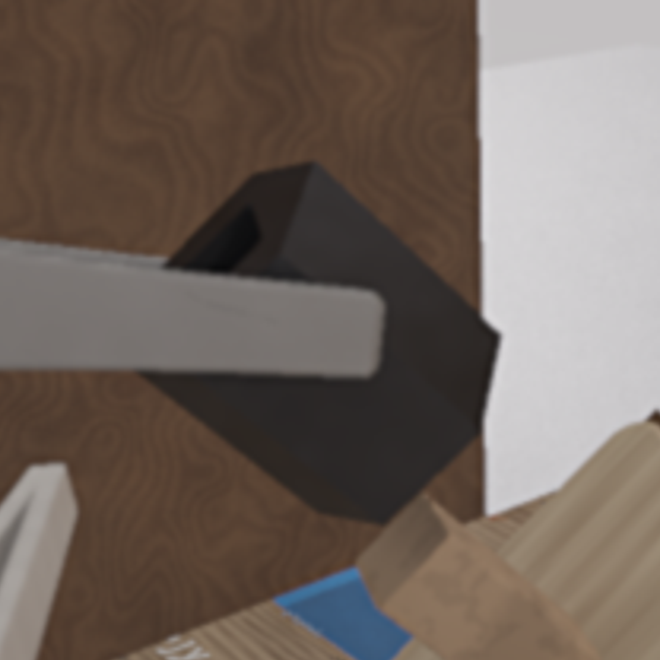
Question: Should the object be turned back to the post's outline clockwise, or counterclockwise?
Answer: counterclockwise
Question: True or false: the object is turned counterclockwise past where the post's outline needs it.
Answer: False
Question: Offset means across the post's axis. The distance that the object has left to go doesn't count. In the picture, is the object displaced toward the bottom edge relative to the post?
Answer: No
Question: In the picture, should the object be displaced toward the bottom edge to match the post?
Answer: Yes
